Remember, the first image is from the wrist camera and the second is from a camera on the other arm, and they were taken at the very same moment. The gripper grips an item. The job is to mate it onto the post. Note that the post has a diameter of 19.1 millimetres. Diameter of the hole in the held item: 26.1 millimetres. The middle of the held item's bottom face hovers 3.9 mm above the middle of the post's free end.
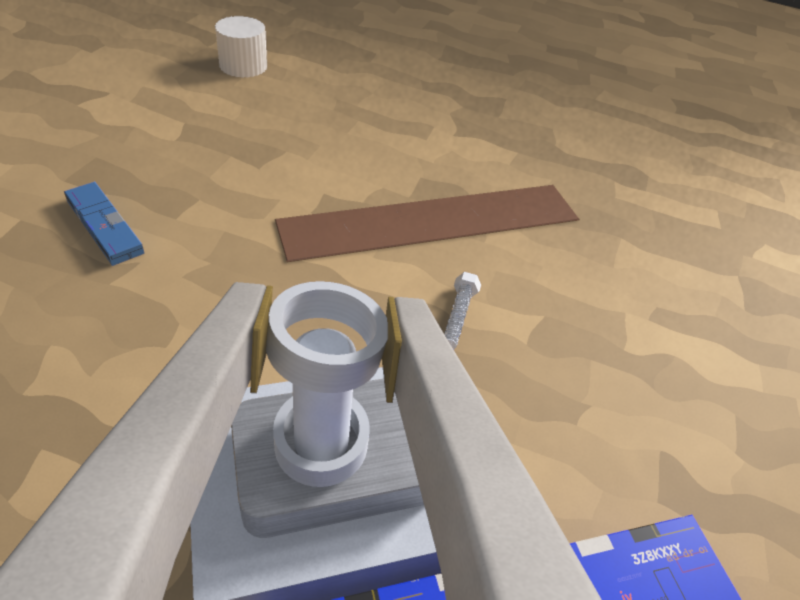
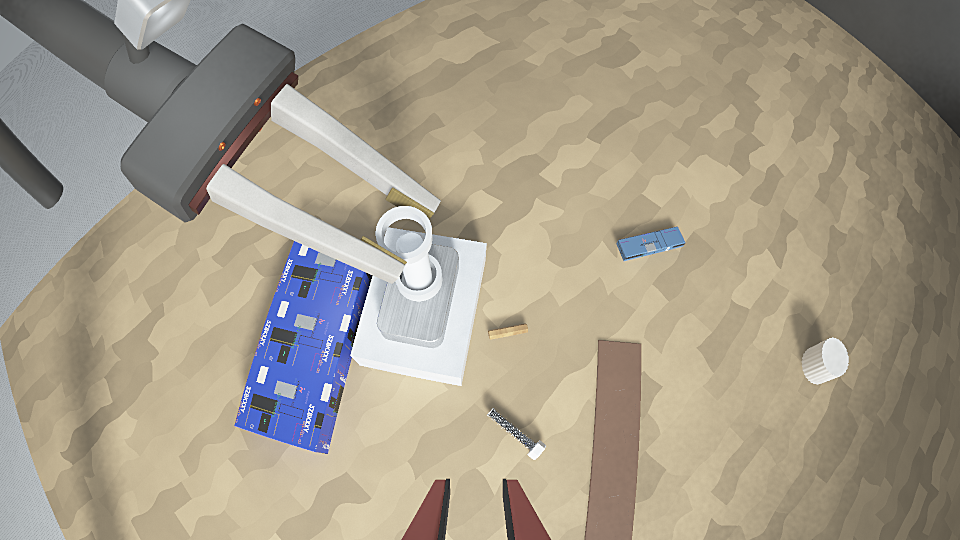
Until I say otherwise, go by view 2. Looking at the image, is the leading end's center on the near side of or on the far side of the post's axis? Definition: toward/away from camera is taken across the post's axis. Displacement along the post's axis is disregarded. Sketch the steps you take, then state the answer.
View 2: leading end at (405, 238), post at (410, 243)
View 1: leading end at (324, 349), post at (324, 348)
Let g be the gap along the axis, d the offset away from view 2's camera, and s the offset to the right in view 2
s ≈ -2.6 mm
In view 2 it looks 3.6 mm out along the axis: 0.49 g + 0.87 d + 0.01 s = 3.6
In view 1 it looks -0.1 mm out along the axis: 0.62 g - 0.48 d + 0.63 s = -0.1
Solving: g = 4.0 mm, d = 1.9 mm
Final answer: Far side
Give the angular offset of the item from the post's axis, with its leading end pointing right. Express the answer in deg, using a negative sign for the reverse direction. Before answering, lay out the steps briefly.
Leading end at (405, 238)
10 mm back along its center line: (403, 232)
If it were straight, that would be at (403, 230)
The difference has a component of 0.2 px right
At about 1.71 px/mm, that's 0.2 / 1.71 = 0.1 mm
Its back end leans asin(0.1 / 10) = 1° that way, so its leading end points left
Final answer: -1
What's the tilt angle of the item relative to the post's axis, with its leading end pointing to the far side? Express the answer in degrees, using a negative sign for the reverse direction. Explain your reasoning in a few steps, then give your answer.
If it were straight, the item would be seen about 30° from end-on
It's seen about 20° from end-on
Its back end leans 30 - 20 = 10° to the near side, so its leading end points to the far side
Final answer: 10
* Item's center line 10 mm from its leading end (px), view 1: (329, 324)
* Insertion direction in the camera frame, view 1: [-0.11, 0.68, 0.73]
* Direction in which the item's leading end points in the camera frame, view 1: [-0.22, 0.75, 0.63]
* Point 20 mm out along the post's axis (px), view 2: (406, 226)
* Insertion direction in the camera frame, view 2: [-0.02, 0.43, 0.90]
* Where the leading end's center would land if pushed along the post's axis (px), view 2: (405, 241)
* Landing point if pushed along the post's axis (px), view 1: (324, 357)
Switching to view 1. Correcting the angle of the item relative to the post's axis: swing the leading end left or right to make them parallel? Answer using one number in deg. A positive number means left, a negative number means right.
-7
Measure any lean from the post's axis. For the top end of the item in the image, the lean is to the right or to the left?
right
